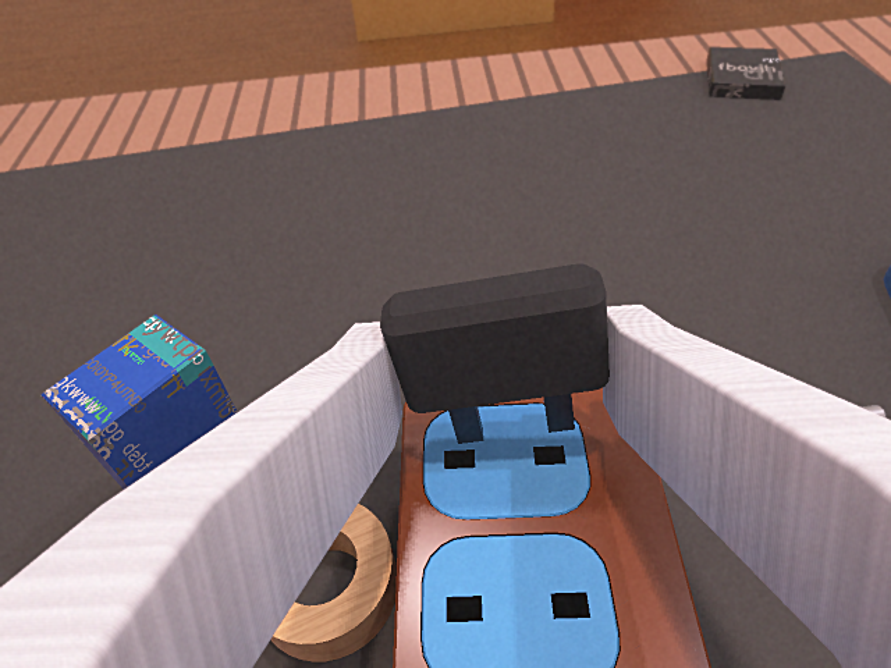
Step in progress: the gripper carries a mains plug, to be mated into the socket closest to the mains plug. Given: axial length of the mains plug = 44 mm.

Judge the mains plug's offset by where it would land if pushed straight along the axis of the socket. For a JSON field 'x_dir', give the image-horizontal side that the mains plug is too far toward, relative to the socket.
right

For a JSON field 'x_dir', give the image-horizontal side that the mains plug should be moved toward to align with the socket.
left

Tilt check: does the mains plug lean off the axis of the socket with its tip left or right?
Right

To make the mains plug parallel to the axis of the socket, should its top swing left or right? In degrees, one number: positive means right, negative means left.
+8

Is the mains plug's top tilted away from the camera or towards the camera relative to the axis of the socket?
Away

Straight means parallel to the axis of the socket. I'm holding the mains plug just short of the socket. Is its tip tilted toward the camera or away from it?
Toward the camera.

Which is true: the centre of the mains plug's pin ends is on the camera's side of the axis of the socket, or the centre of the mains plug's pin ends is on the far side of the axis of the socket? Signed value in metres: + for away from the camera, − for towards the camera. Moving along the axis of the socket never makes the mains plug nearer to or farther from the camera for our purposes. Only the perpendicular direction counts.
+0.0043

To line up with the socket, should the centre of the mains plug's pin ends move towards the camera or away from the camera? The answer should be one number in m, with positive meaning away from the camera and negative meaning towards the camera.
-0.0043
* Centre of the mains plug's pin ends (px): (515,431)
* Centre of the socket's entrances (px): (504,457)
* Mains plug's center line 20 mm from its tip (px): (504,374)
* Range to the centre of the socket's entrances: 16.2 cm
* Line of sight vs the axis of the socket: 32°
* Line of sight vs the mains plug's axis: 40°
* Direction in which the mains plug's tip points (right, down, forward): [0.20, 0.73, 0.65]
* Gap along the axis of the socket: 0.0049 m
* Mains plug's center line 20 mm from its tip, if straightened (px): (517,380)
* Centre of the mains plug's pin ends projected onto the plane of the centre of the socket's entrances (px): (515,442)
